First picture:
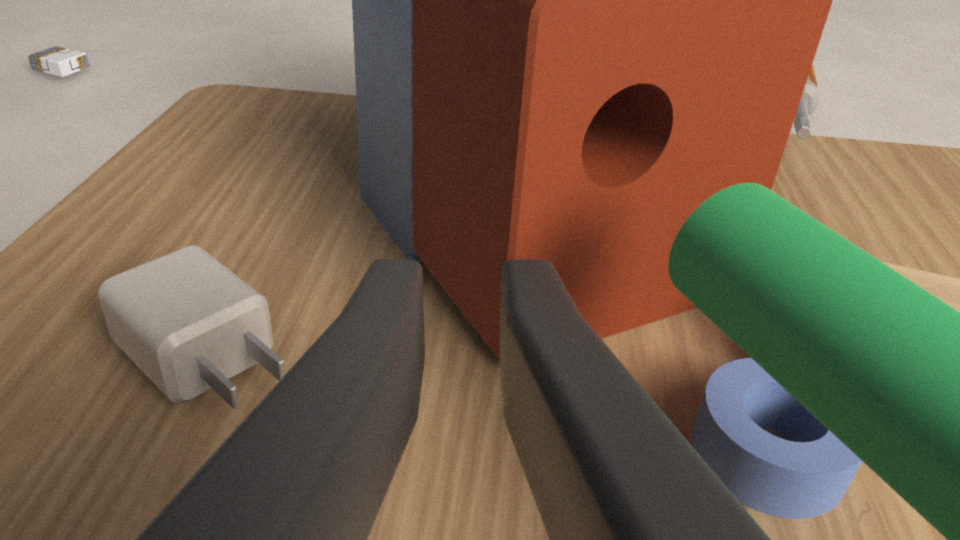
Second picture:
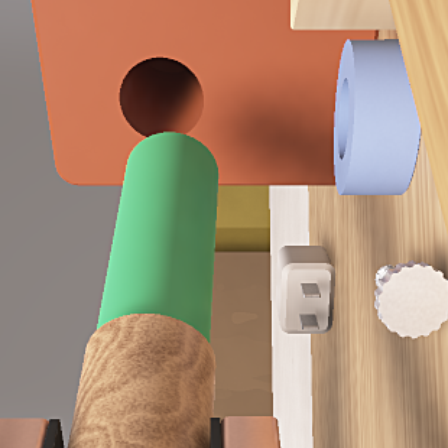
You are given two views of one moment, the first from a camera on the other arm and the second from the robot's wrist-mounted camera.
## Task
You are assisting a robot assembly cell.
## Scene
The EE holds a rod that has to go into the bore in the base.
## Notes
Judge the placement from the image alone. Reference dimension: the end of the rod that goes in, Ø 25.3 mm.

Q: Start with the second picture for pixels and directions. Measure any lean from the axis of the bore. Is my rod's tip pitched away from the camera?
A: No.
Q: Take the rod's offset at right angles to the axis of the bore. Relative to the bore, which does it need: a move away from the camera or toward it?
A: toward
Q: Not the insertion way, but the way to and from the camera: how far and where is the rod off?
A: 3.7 mm too far from the camera
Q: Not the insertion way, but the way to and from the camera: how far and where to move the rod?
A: 3.7 mm closer to the camera
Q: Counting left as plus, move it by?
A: 5.5 mm
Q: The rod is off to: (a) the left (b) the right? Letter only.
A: b
